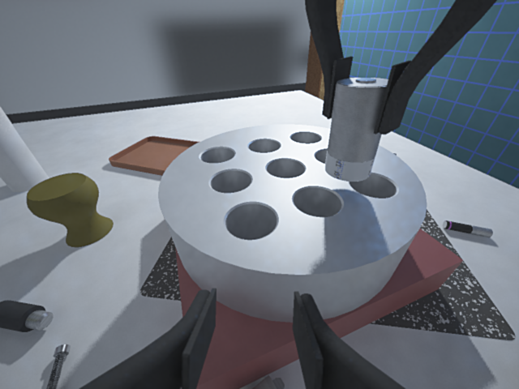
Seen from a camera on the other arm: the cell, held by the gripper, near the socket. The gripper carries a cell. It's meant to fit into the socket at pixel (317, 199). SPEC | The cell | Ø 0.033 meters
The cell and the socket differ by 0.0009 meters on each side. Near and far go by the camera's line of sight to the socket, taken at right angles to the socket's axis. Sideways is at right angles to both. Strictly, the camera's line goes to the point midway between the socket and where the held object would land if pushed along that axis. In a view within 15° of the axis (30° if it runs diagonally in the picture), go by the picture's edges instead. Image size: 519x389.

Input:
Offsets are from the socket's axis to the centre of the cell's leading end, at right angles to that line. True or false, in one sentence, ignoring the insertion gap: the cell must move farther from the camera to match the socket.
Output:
False, it must not move farther from the camera.

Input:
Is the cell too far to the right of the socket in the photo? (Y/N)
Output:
Y

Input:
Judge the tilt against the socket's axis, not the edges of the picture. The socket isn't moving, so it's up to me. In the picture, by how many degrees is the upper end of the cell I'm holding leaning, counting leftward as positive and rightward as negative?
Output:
1.6°

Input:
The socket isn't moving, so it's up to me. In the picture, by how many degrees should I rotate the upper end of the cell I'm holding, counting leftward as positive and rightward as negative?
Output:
-1.6°
